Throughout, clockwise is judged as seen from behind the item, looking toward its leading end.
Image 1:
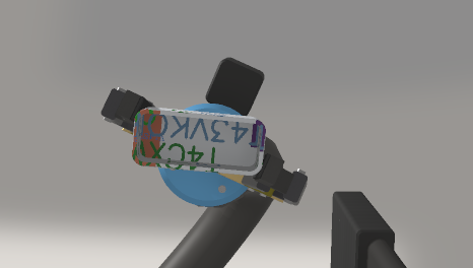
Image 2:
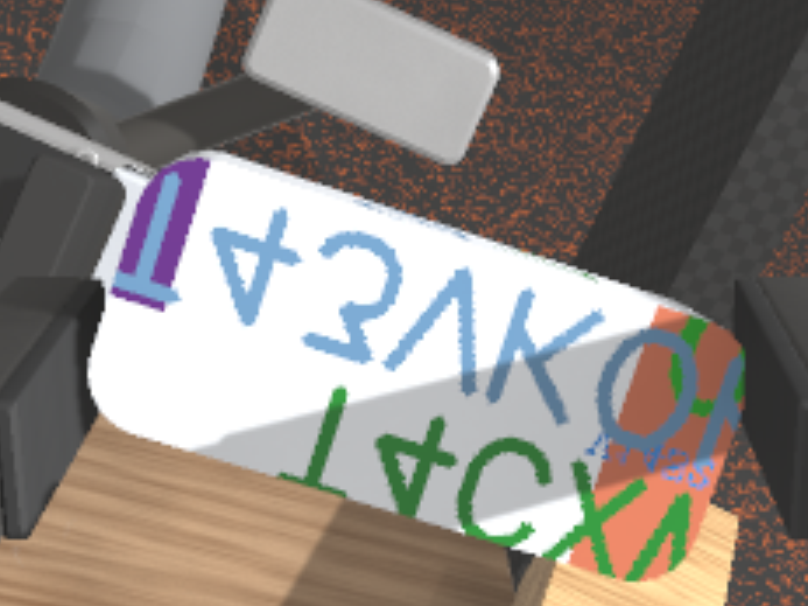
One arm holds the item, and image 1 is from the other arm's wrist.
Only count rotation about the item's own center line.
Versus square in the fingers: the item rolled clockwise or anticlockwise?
clockwise
